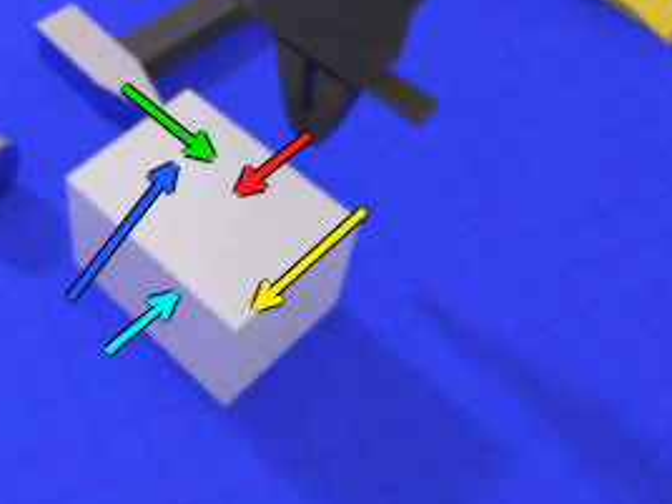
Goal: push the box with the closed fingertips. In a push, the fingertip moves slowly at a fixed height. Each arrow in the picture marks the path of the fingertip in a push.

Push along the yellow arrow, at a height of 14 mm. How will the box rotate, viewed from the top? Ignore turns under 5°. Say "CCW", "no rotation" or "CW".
CW
